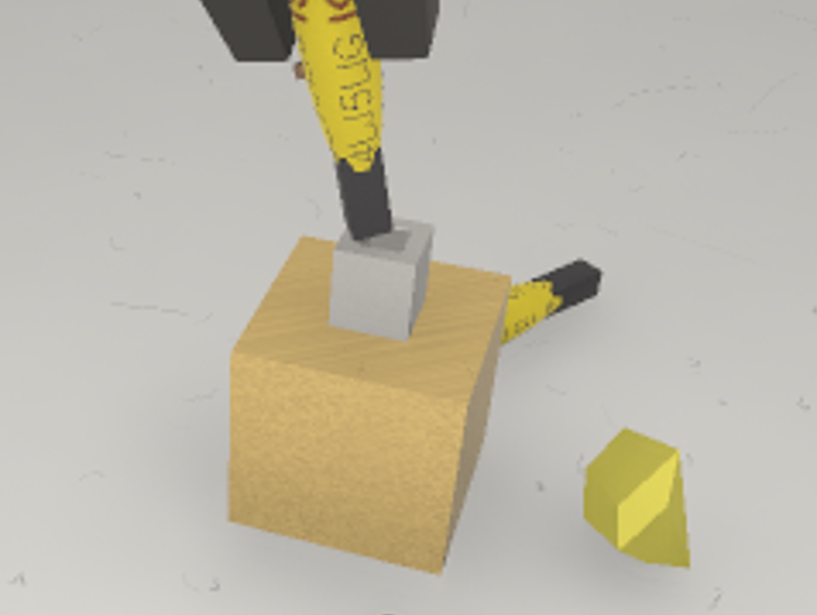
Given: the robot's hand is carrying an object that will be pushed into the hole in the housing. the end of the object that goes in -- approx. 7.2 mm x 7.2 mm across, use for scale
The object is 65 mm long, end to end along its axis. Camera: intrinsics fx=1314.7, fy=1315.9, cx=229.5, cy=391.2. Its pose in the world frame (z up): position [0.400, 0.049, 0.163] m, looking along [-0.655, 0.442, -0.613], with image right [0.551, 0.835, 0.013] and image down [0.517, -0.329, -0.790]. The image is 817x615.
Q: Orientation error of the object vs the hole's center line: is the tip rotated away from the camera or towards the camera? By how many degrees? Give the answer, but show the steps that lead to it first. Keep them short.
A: If it were straight, the object would be seen about 60° from end-on
It's seen about 55° from end-on
Its rear end leans 60 - 55 = 5° towards the camera, so its tip points away from the camera
Final answer: away, 5°
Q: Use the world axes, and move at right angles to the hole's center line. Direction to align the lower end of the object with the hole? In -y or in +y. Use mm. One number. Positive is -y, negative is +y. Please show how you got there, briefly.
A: Move right ≈ 2.9 mm, along [0.66, 0.75, 0.00]
Move away from the camera ≈ 3.1 mm, along [-0.75, 0.66, 0.00]
y: 2.9 × 0.75 + 3.1 × 0.66 = 4.2 mm
Final answer: -4.2
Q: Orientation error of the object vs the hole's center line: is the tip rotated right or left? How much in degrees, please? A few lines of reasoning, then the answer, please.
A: Tip at (368, 226)
30 mm back along its center line: (343, 71)
If it were straight, that would be at (383, 61)
The difference has a component of 39.0 px left
At about 6.36 px/mm, that's 39.0 / 6.36 = 6.1 mm
Its rear end leans asin(6.1 / 30) = 12° that way, so its tip points right
Final answer: right, 12°
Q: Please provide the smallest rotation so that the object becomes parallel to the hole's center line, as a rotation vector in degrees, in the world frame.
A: [-13, 4, 0]
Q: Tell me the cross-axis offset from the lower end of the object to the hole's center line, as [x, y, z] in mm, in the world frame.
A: [-0.4, 4.3, 0.0]
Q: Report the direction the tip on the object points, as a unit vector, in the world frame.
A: [0.06, 0.22, -0.97]
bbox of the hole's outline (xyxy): [358, 222, 411, 251]
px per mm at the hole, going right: 5.7
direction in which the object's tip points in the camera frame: [0.20, 0.73, 0.65]
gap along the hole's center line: 3.8 mm
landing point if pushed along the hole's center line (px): (367, 244)
